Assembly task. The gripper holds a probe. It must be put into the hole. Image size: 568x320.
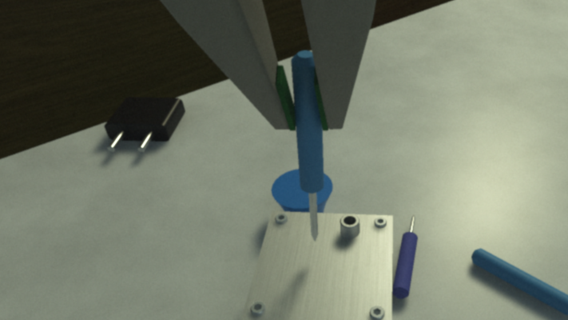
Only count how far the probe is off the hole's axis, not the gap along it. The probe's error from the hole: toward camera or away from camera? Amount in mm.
Toward camera, 10.7 mm.
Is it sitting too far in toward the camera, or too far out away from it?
Too far in toward the camera
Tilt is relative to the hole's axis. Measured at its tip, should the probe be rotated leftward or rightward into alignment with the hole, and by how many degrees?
Rightward, 2°
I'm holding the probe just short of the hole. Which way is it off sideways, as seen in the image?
Left.
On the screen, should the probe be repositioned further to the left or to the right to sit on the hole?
It should be repositioned further to the right.
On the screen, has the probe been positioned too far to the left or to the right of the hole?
It has been positioned too far to the left.
